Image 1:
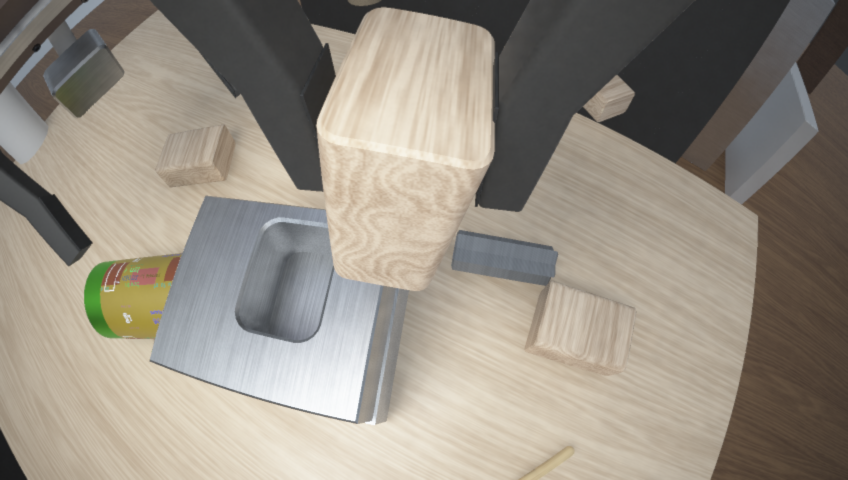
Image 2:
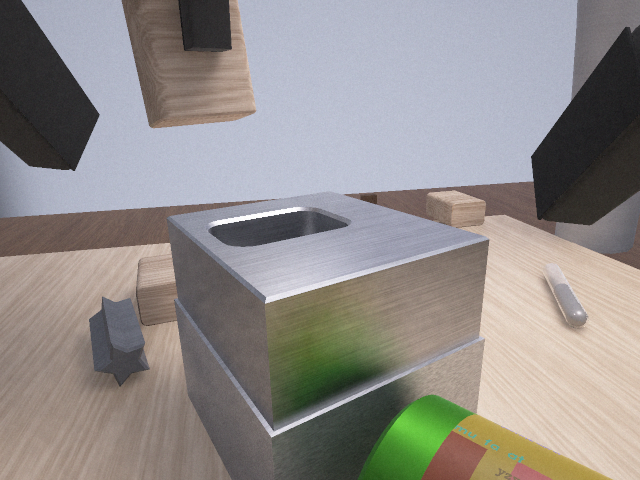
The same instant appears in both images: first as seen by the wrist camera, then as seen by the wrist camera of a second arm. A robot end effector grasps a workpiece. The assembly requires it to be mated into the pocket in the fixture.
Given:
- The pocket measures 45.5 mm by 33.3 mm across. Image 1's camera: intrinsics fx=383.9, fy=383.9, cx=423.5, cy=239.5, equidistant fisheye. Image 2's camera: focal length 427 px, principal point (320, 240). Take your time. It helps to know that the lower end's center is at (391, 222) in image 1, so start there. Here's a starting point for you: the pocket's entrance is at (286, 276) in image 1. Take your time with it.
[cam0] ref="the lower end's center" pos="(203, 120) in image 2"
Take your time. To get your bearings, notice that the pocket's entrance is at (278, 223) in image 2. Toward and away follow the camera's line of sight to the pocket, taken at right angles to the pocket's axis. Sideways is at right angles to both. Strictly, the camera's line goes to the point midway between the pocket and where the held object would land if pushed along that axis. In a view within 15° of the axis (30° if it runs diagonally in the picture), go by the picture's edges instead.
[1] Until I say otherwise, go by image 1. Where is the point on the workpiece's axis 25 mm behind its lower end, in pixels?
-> (401, 169)
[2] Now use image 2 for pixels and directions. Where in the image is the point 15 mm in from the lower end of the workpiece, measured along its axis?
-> (196, 81)
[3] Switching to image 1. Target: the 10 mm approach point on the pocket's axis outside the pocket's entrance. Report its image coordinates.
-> (277, 266)
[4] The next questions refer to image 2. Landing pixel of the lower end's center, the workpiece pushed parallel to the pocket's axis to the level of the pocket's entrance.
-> (212, 206)
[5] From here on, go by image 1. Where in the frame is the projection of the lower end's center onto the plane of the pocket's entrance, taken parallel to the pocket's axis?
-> (399, 267)
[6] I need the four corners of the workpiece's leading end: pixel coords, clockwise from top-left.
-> (362, 163), (440, 178), (426, 291), (334, 274)
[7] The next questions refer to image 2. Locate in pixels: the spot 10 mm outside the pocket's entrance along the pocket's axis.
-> (276, 196)
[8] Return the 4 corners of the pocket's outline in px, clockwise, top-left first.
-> (201, 224), (308, 205), (356, 223), (235, 248)
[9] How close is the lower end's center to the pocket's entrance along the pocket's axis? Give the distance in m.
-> 0.0353 m
